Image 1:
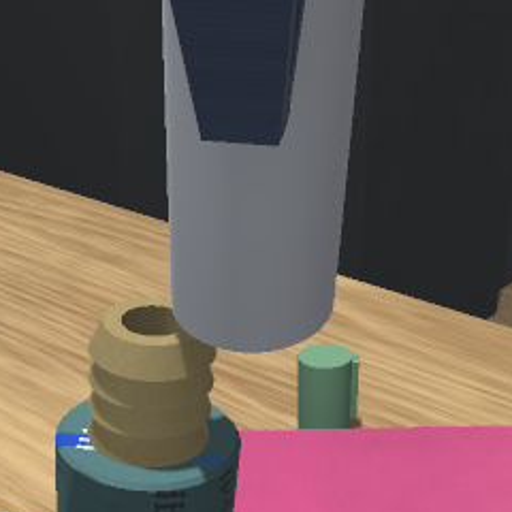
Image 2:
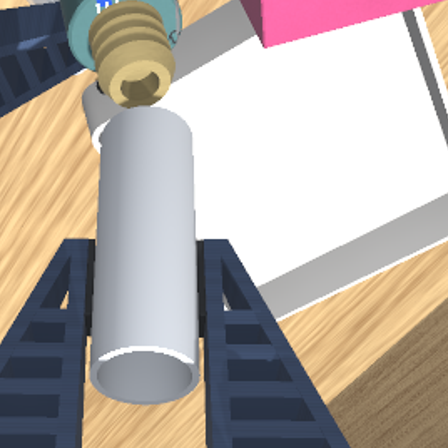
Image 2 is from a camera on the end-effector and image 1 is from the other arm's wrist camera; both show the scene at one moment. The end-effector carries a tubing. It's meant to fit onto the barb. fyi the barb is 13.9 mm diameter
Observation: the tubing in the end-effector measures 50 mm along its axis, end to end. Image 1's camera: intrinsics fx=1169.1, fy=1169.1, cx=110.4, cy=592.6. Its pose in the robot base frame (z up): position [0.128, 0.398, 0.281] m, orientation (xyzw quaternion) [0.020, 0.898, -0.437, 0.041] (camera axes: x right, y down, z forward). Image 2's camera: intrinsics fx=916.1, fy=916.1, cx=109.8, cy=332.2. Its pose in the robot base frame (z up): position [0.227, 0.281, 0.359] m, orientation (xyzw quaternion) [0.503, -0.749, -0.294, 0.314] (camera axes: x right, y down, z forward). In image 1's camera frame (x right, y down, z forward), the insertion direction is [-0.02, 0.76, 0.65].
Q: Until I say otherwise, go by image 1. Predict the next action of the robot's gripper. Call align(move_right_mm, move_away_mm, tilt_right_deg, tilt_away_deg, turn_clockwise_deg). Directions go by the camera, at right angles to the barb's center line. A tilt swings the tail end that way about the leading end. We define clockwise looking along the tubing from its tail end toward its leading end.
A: align(-10.1, 1.0, 4, 11, 0)
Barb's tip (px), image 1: [153, 320]
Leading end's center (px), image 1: [252, 302]
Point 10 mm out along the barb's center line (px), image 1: [157, 229]
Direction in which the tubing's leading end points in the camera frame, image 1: [0.07, 0.63, 0.77]
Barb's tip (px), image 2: [140, 85]
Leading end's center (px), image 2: [146, 140]
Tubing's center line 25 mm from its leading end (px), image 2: [145, 246]
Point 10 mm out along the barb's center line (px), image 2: [151, 126]
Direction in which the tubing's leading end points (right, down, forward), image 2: [0.03, -0.82, 0.57]
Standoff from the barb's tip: 3.2 mm
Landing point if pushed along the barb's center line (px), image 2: [143, 127]
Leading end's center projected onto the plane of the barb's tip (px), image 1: [249, 331]
